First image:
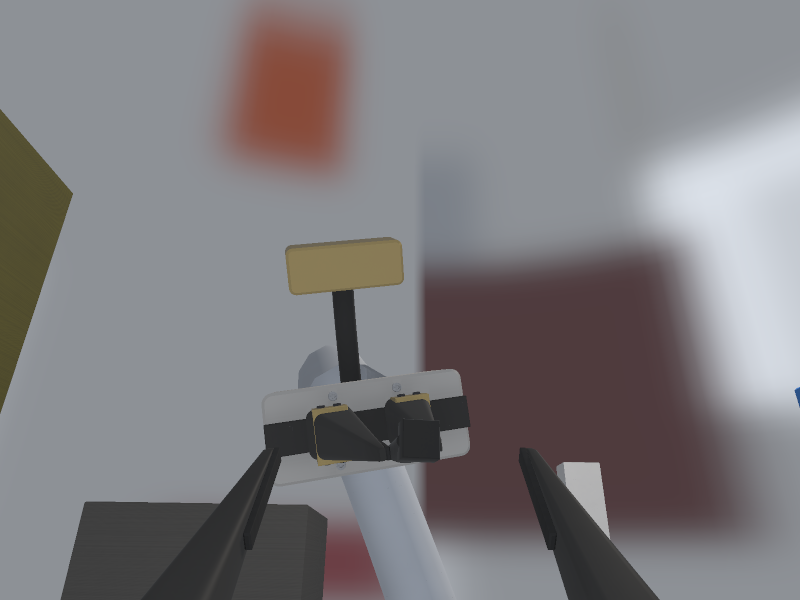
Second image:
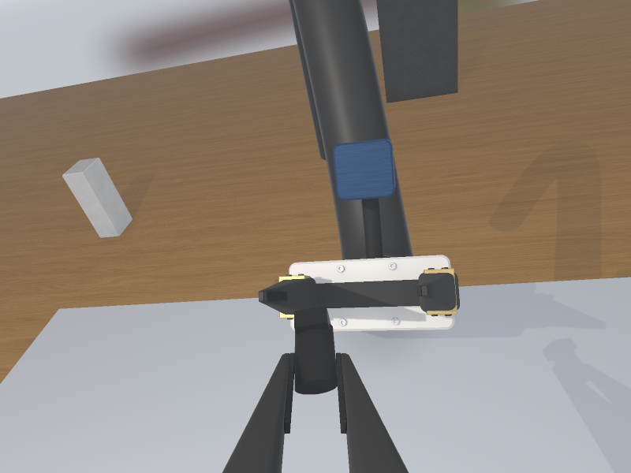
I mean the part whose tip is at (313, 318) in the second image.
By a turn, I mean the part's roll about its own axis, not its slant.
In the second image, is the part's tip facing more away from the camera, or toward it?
away

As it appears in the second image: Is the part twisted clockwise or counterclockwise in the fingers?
counterclockwise

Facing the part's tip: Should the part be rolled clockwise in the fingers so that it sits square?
no
